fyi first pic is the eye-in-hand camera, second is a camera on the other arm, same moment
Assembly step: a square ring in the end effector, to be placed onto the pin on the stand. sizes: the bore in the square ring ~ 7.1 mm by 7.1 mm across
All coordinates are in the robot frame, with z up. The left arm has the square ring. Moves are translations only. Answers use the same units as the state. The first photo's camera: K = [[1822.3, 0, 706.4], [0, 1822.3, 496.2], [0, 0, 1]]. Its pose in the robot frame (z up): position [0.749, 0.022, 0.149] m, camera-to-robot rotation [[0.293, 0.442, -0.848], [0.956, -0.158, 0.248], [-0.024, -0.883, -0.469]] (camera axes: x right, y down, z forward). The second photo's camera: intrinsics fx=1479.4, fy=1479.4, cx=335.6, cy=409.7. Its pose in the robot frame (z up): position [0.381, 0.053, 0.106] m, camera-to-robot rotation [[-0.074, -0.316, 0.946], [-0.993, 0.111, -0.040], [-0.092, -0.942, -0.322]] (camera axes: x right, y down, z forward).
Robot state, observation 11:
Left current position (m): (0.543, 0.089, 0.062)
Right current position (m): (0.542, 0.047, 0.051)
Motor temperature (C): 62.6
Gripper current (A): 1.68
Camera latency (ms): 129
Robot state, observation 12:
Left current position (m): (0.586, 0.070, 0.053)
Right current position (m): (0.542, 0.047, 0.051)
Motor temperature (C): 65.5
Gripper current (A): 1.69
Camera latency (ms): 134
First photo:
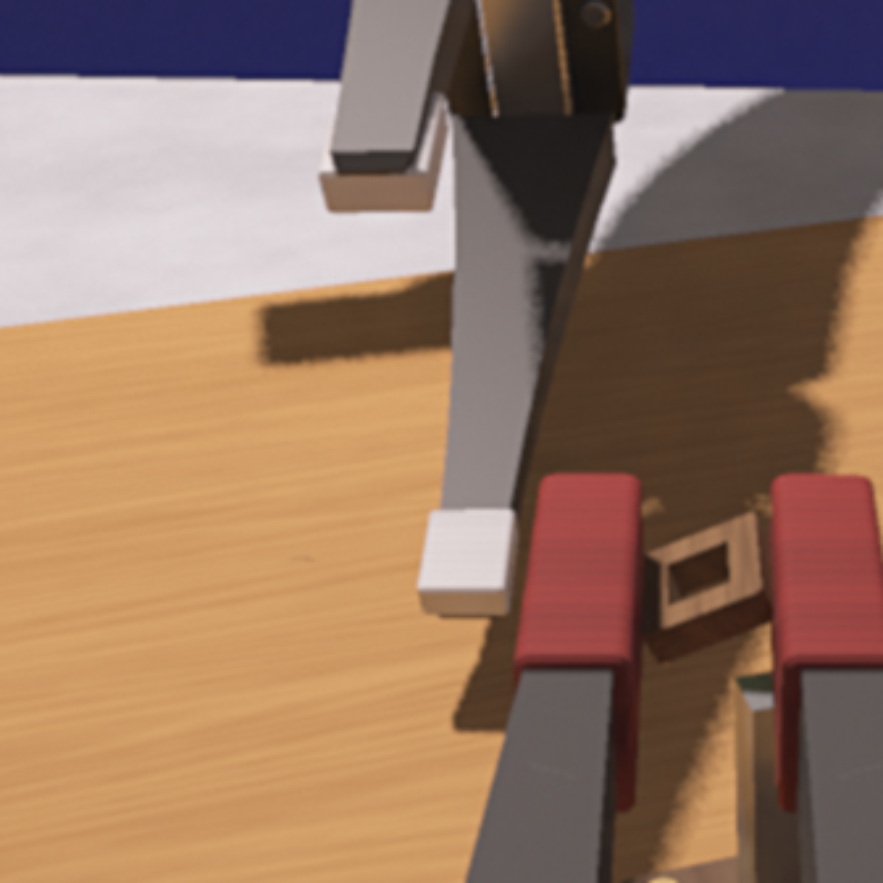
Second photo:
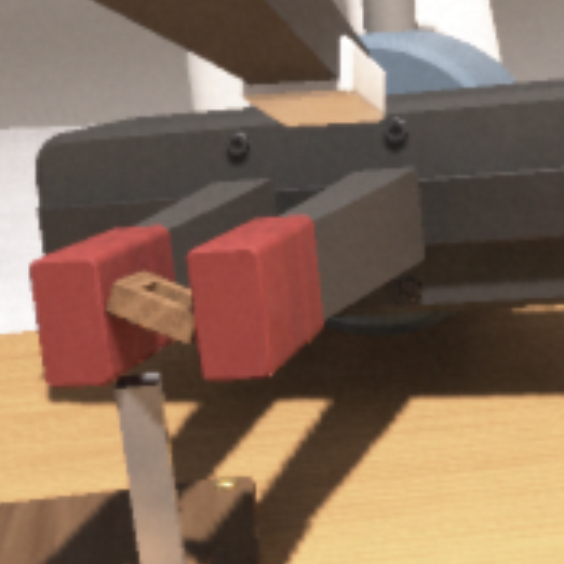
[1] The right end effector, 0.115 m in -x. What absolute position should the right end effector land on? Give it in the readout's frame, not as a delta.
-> (0.427, 0.047, 0.051)
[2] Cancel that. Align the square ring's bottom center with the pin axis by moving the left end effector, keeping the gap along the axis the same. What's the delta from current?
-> (0.003, 0.005, 0.000)
